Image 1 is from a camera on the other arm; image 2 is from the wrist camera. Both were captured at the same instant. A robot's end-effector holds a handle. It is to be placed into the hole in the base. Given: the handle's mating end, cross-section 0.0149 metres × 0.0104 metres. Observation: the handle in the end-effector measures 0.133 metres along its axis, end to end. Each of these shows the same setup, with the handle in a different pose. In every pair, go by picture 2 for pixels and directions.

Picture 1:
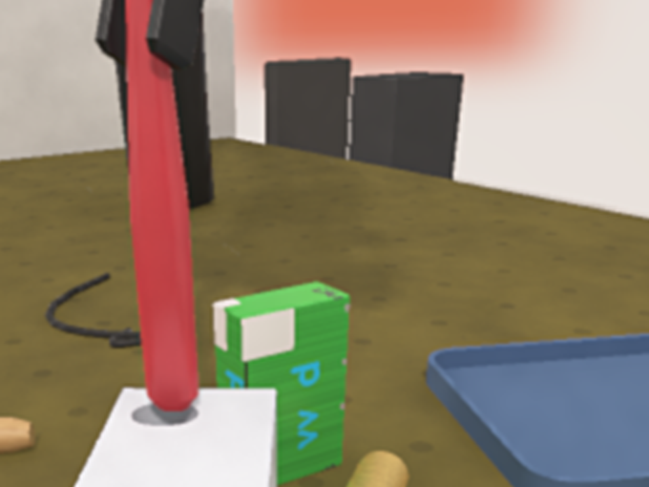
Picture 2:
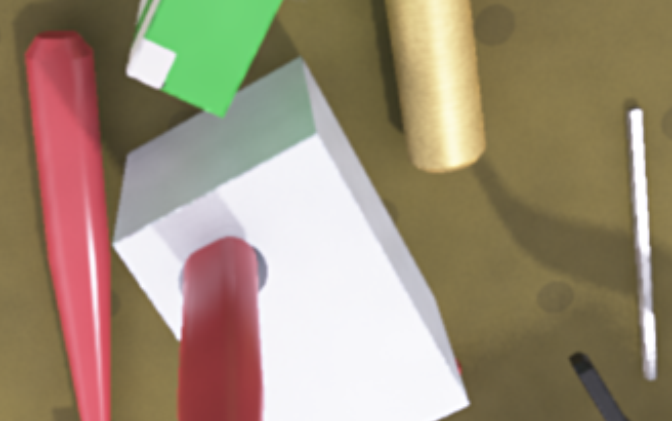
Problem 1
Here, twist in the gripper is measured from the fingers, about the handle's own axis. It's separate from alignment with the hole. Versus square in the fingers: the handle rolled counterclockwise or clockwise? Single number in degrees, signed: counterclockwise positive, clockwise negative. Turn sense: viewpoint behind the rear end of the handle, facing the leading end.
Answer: +29
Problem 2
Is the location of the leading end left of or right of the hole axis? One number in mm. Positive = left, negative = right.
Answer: +0.6
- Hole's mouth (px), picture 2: [223, 277]
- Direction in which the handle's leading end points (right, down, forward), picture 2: [0.00, -0.53, 0.85]

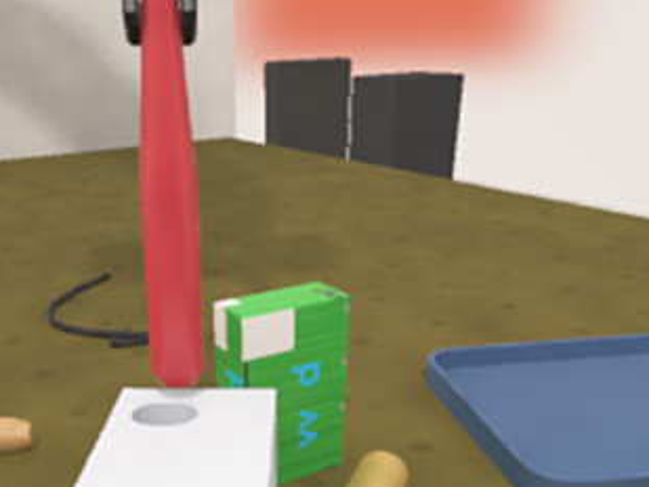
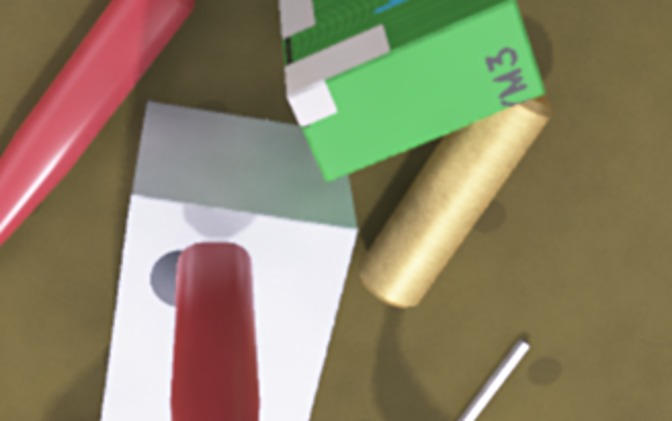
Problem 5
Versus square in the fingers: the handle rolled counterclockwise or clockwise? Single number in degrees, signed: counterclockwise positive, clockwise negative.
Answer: 0
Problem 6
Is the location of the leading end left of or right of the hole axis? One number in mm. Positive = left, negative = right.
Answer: -3.8
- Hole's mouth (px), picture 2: [195, 281]
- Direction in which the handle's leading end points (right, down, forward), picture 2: [0.00, -0.53, 0.85]
